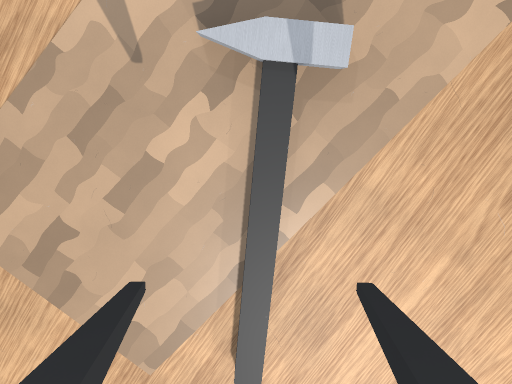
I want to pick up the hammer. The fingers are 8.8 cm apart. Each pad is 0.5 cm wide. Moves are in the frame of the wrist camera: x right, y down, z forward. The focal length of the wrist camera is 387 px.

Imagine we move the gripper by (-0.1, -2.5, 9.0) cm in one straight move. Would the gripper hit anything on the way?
No.

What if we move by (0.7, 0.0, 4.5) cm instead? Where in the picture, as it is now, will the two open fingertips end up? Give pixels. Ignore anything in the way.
(182, 264) and (347, 265)

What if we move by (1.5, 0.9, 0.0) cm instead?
(180, 308) and (391, 309)
